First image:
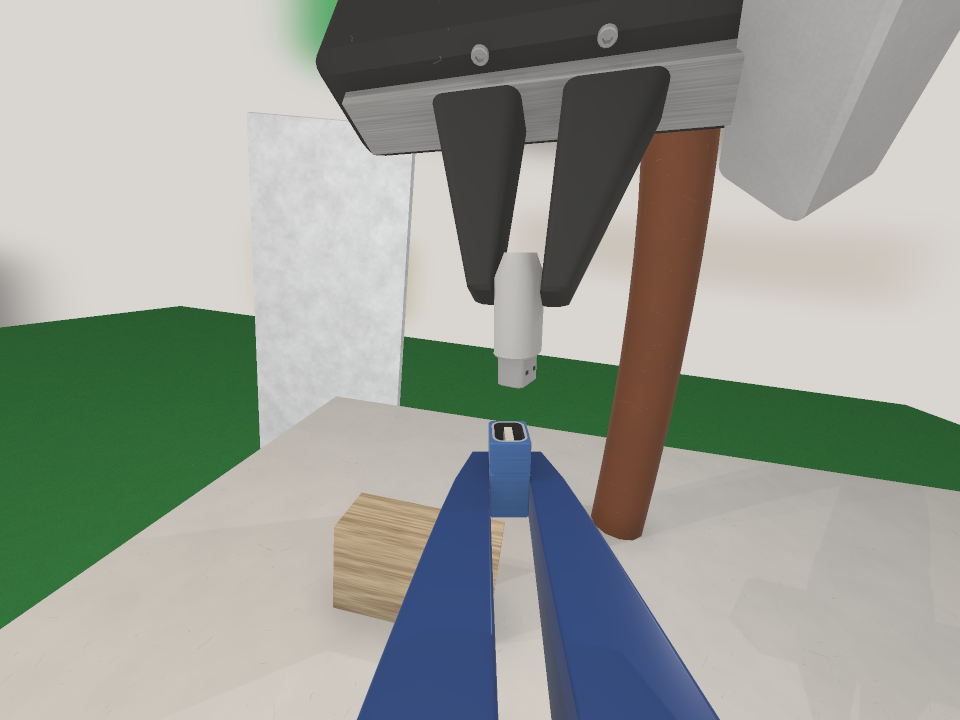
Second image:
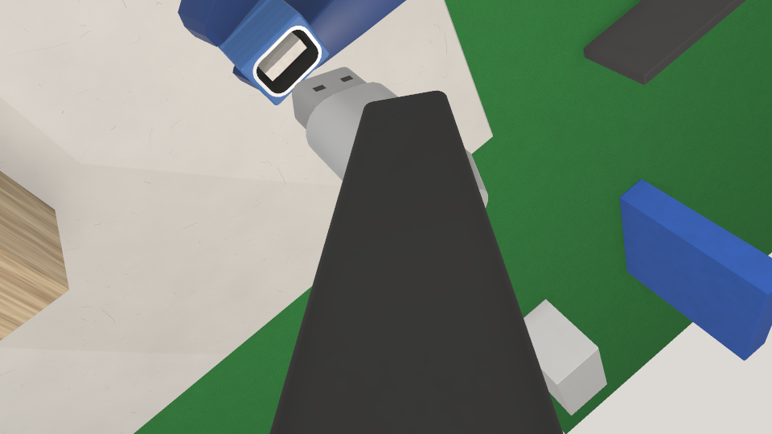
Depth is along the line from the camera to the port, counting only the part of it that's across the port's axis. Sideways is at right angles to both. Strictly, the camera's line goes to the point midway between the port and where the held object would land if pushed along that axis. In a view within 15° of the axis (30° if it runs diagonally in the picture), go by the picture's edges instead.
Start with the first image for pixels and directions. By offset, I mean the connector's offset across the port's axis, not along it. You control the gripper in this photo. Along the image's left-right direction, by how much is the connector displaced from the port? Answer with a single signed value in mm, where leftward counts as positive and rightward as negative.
-2 mm

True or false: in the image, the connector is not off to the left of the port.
True

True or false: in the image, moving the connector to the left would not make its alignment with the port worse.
True

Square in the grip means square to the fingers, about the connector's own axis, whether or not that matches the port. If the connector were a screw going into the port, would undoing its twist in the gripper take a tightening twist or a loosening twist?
It would take a loosening twist of 15 degrees.

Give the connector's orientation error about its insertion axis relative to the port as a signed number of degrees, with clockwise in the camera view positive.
31°

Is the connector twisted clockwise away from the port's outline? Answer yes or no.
Yes
